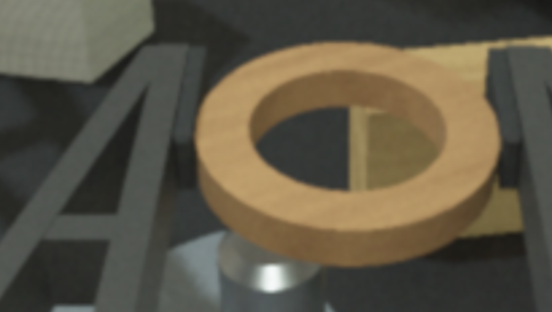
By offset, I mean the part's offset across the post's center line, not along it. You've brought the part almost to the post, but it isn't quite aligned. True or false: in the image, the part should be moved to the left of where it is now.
True
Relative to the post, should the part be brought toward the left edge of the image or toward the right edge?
It should be brought toward the left edge.
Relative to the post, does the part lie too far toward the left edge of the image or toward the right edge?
It lies too far toward the right edge.
